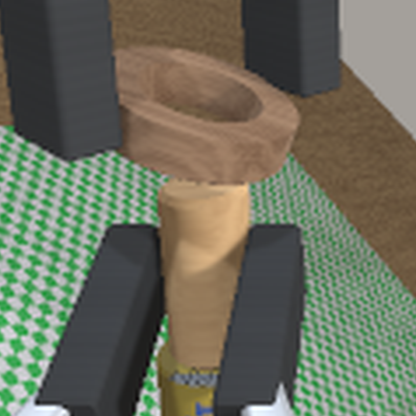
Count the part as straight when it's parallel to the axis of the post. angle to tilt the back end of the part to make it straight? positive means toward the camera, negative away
-8.1°

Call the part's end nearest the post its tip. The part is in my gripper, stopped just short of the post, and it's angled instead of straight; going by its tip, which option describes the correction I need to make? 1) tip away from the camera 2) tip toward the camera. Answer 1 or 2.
2

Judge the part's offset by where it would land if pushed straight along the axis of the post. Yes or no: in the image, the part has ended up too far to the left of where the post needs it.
Yes

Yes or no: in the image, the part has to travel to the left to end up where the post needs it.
No

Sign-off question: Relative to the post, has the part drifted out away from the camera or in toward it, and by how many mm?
In toward the camera, 4.5 mm

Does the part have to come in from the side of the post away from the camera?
No

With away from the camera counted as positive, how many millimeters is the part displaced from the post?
-4.5 mm

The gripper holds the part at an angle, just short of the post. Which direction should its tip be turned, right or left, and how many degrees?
Right, 18.4 degrees

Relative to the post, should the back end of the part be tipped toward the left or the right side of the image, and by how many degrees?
Toward the left side, 18.4 degrees

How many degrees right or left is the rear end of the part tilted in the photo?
18.4° right.
